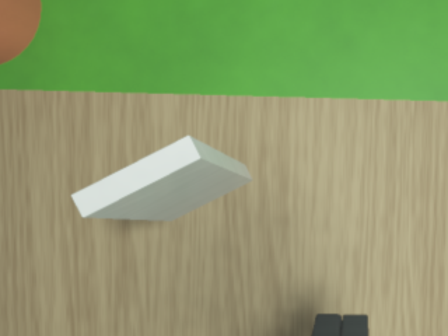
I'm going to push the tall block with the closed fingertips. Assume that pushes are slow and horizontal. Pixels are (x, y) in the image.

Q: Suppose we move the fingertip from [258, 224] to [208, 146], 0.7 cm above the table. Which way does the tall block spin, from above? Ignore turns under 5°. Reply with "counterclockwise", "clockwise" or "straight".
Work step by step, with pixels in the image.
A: In the image, it goes mostly up.
The center of mass is at [178, 186]. Projected to the push's height, it's at [204, 192].
The push's line passes right of the center of mass.
Pushing up, right of the center of mass, turns it counterclockwise.
Answer: counterclockwise
